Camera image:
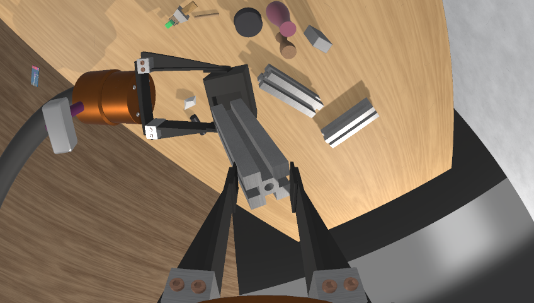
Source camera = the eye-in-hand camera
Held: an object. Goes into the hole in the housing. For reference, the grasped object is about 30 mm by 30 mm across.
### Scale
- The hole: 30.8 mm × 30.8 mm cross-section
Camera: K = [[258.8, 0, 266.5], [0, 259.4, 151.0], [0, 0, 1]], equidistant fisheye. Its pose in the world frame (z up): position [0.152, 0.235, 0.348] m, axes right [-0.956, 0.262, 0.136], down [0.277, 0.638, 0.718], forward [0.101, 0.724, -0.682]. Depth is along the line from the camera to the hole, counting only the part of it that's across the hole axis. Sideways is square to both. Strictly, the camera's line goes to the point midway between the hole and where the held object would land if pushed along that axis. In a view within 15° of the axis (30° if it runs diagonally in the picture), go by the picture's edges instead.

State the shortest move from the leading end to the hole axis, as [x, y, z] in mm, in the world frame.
[0.7, -3.5, -1.4]
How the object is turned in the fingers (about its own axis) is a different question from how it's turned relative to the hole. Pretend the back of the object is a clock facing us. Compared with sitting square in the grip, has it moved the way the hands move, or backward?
It has moved backward, 8°.
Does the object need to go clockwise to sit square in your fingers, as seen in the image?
Yes
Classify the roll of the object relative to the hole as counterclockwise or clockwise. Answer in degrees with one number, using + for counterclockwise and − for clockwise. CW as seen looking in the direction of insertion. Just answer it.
-1
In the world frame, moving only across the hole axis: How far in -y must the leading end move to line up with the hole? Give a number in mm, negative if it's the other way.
3
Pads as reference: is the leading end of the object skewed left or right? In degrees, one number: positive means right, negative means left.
-20
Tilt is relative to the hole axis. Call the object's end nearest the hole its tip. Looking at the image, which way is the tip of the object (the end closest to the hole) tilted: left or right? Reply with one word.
left
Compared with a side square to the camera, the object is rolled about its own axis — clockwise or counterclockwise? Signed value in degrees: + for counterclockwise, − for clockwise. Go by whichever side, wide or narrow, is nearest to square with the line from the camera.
-14
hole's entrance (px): (229, 108)
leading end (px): (229, 116)
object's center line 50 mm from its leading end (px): (243, 141)
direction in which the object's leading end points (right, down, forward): [-0.35, -0.53, 0.77]
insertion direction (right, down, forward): [-0.01, -0.44, 0.90]
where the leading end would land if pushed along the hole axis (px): (231, 111)
